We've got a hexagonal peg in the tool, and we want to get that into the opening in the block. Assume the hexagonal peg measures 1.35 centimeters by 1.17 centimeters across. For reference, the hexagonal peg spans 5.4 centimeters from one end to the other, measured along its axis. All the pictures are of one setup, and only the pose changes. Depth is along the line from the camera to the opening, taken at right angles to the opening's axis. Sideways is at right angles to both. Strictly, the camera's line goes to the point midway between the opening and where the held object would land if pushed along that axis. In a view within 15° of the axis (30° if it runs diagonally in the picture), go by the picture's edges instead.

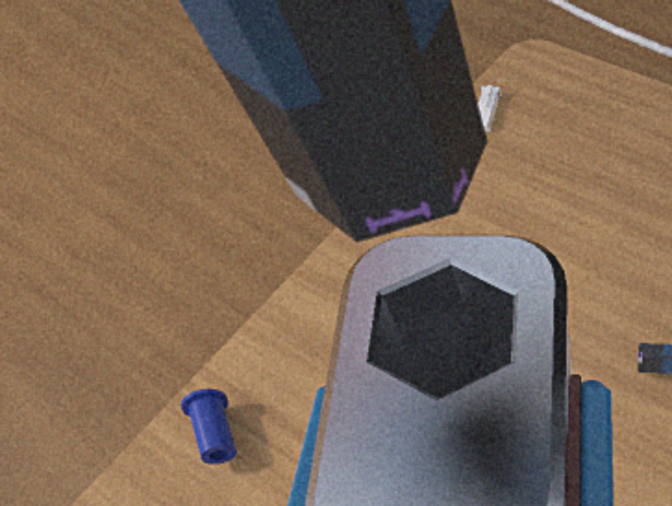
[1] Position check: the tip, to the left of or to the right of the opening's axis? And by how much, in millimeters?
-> Right, 0.3 mm
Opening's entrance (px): [444, 325]
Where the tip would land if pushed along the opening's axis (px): [452, 339]

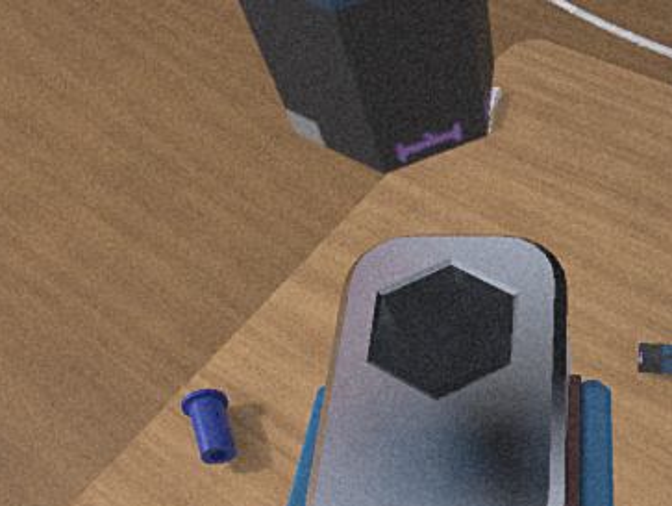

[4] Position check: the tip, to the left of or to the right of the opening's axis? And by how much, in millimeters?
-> Right, 2.1 mm
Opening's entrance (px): [444, 325]
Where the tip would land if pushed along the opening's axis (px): [467, 326]

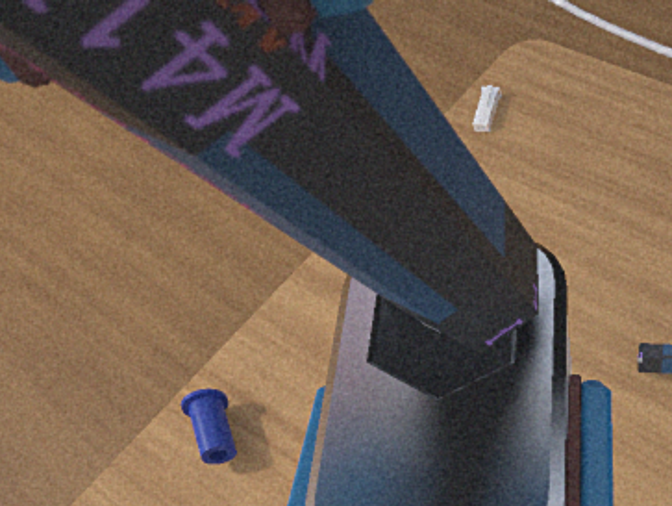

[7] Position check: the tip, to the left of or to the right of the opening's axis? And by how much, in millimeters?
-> Right, 4.5 mm
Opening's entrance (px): [444, 325]
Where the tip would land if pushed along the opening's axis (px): [484, 299]

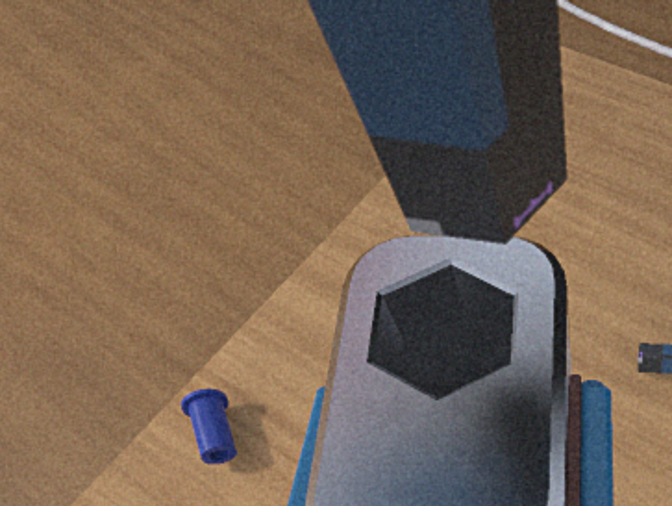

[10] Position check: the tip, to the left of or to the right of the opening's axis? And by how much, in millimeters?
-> Right, 6.0 mm
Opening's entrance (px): [444, 325]
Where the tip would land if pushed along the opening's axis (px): [506, 322]

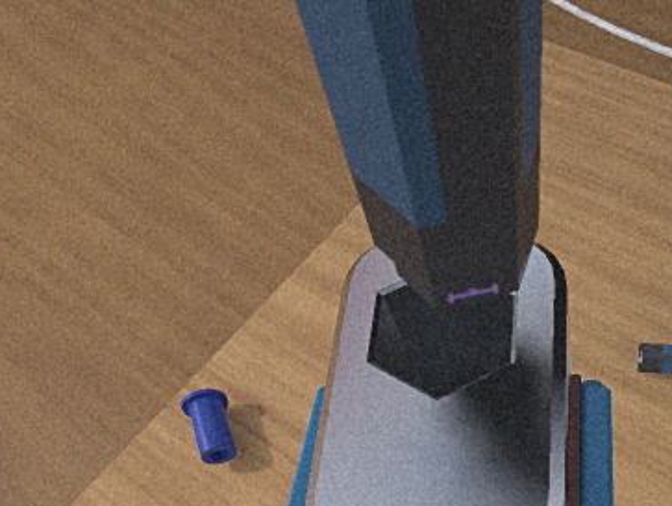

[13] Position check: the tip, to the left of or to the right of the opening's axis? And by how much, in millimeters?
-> Right, 3.6 mm
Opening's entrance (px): [444, 325]
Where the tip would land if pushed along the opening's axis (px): [481, 321]

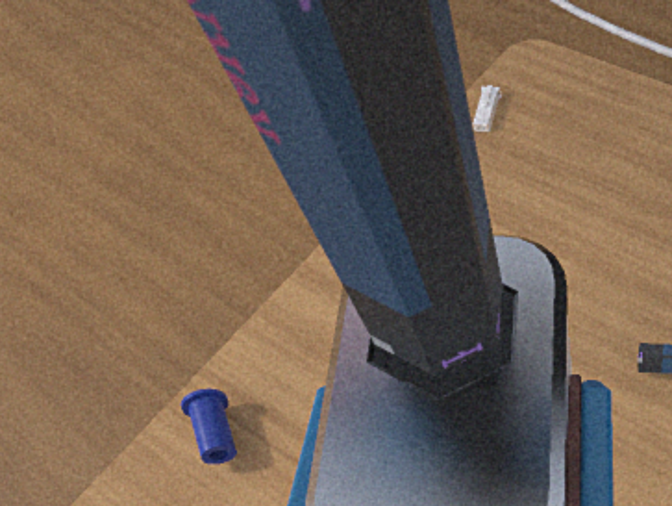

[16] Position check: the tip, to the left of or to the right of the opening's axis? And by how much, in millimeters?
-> 0.0 mm
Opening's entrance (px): [444, 325]
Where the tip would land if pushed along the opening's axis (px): [444, 325]

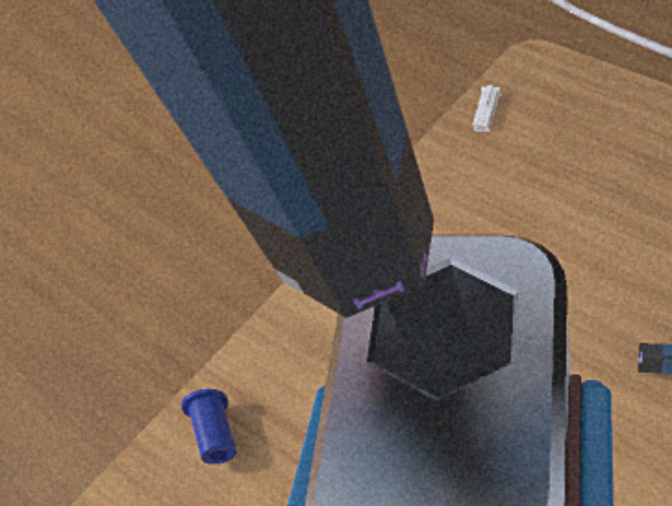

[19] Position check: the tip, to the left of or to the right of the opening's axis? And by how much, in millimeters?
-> Left, 4.4 mm
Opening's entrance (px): [444, 325]
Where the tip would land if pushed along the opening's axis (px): [394, 323]

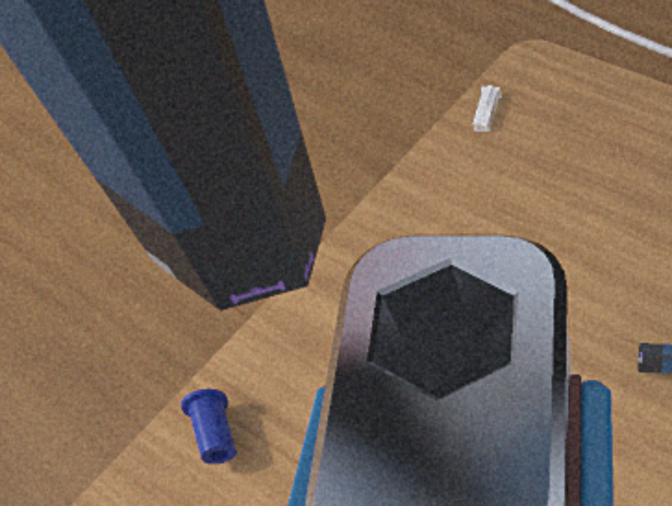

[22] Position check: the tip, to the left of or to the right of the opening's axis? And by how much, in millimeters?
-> Left, 12.1 mm
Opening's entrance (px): [444, 325]
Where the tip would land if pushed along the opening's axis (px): [304, 326]
